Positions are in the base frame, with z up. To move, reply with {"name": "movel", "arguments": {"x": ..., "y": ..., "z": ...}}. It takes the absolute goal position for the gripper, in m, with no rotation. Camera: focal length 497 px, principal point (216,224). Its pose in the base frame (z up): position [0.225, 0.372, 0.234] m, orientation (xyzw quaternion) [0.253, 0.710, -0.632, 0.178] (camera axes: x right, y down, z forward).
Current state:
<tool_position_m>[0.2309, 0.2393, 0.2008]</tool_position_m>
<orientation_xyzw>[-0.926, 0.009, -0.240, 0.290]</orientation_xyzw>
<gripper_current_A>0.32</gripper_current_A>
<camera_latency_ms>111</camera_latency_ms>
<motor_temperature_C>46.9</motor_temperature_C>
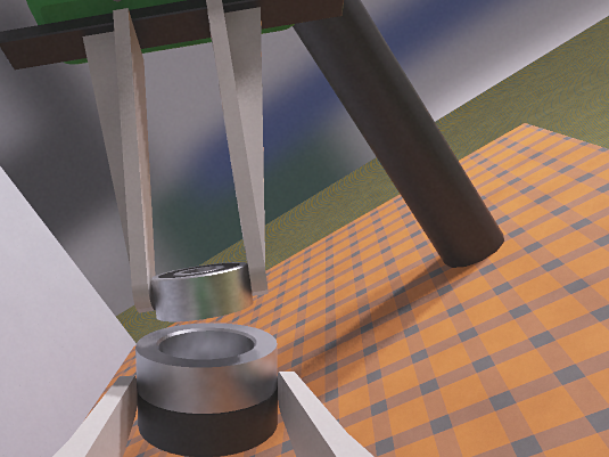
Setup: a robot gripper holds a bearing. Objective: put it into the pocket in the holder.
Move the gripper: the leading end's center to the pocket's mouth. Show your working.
Now at [0.2309, 0.2393, 0.2008]
Move by [0.0057, -0.0064, -0.0100]
x: 0.2309 + 0.0057 = 0.2366
y: 0.2393 - 0.0064 = 0.2329
z: 0.2008 - 0.0100 = 0.1908
Answer: {"name": "movel", "arguments": {"x": 0.2366, "y": 0.2329, "z": 0.1908}}
